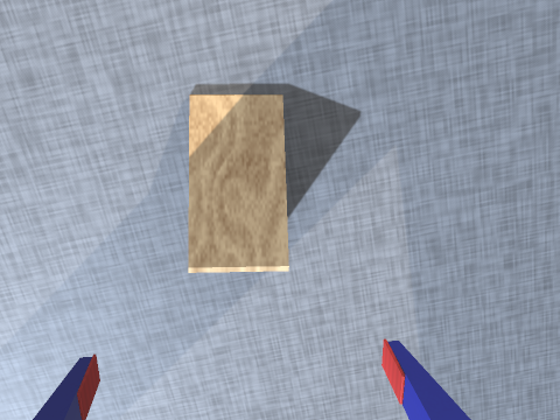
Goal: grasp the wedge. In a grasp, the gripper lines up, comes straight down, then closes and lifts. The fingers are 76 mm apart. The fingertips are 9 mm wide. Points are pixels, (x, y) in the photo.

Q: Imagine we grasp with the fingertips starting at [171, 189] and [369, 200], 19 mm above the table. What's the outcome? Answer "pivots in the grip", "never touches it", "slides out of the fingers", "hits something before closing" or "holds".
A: holds
